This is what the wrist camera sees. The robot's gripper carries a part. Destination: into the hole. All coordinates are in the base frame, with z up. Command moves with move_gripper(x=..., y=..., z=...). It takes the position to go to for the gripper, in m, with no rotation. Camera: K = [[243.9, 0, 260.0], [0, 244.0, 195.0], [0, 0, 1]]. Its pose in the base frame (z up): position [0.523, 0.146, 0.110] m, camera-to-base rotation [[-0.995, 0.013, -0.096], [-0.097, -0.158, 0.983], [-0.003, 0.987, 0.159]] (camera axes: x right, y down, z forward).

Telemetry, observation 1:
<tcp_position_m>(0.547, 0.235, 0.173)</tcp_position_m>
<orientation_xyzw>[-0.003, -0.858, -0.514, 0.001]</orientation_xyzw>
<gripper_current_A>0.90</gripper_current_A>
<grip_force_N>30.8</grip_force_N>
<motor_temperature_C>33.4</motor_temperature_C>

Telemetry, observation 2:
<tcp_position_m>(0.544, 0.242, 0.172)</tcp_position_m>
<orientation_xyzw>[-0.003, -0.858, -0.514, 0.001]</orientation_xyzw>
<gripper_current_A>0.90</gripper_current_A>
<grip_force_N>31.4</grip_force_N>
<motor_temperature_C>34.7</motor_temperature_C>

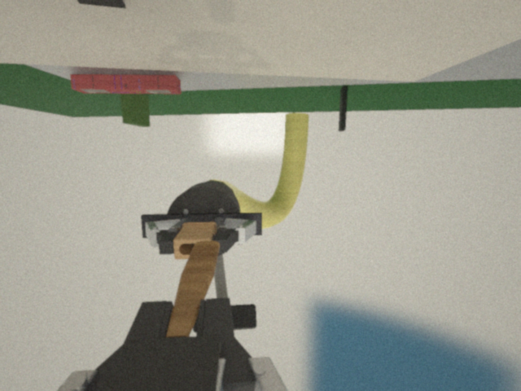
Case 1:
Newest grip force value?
31.4 N
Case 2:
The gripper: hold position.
move_gripper(x=0.544, y=0.242, z=0.172)
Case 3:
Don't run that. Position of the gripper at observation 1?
(0.547, 0.235, 0.173)
